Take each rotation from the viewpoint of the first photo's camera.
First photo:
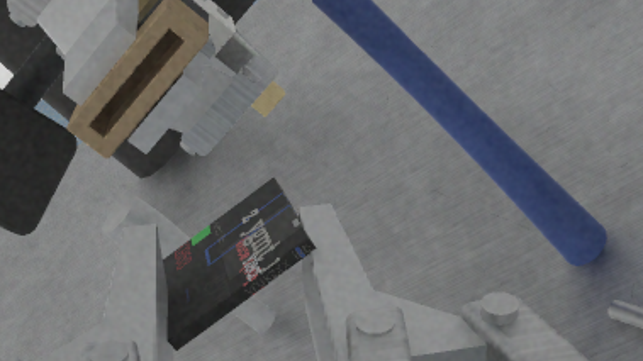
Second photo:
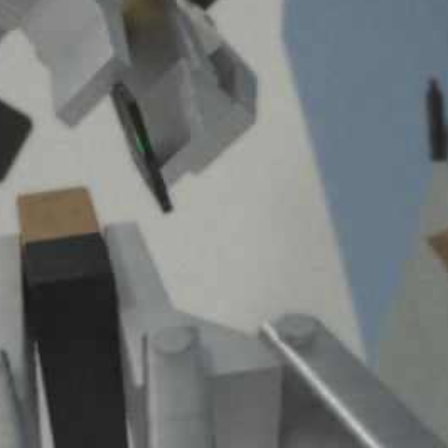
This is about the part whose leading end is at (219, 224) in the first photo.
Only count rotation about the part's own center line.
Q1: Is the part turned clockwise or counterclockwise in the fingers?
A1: Counterclockwise
